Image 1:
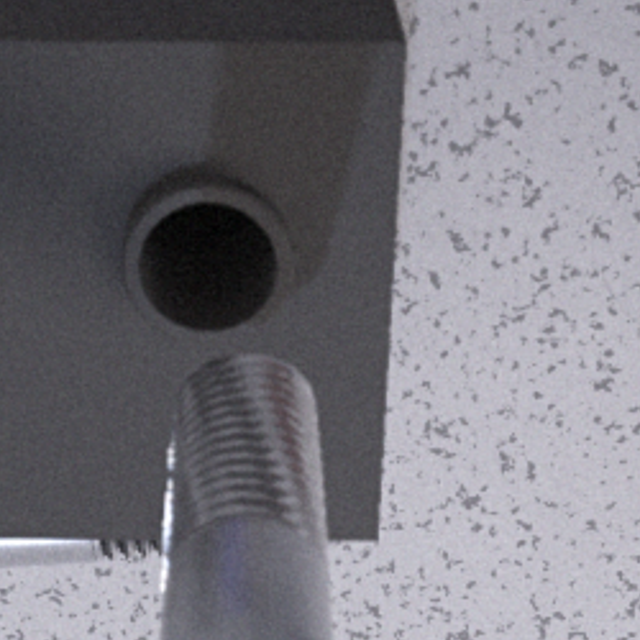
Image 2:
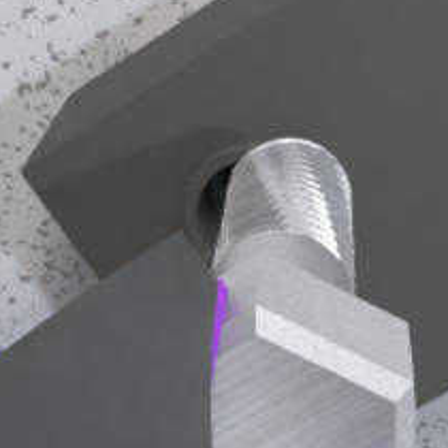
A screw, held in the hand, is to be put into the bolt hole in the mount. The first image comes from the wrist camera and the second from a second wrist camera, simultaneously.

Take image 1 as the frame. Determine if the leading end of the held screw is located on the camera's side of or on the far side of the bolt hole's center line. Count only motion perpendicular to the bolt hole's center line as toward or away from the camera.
far side
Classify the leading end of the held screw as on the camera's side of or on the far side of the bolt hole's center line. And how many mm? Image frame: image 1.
far side, 9.3 mm
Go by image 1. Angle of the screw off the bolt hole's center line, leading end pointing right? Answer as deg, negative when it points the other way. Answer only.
0
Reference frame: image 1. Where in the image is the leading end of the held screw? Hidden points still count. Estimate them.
(244, 411)
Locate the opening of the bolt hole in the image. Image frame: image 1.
(207, 268)
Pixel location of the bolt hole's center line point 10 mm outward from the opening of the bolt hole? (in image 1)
(206, 304)
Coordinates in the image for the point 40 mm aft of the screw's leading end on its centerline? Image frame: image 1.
(246, 617)
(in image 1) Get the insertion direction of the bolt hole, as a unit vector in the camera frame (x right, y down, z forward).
[0.00, -0.54, 0.84]
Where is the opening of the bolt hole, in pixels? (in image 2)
(254, 215)
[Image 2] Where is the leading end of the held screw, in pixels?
(290, 196)
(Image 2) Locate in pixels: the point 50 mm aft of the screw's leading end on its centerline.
(275, 355)
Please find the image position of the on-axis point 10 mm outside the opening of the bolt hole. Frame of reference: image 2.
(250, 239)
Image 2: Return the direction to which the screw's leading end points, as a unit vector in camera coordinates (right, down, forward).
[0.01, -0.45, 0.89]
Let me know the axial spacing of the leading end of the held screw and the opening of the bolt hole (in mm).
18.0 mm
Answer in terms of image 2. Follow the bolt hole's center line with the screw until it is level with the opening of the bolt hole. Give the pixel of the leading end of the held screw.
(293, 155)
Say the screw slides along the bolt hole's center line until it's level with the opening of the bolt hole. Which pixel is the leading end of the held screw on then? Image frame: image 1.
(244, 341)
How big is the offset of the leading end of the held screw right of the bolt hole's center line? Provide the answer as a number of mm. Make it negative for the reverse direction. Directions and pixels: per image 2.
4.4
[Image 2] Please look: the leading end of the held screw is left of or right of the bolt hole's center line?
right
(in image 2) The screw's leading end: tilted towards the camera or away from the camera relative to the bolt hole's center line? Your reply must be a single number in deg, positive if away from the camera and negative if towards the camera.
0
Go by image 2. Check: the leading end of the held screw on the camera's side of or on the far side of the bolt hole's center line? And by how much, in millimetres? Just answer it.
camera's side, 9.3 mm
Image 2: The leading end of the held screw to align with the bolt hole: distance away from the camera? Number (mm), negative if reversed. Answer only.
9.3
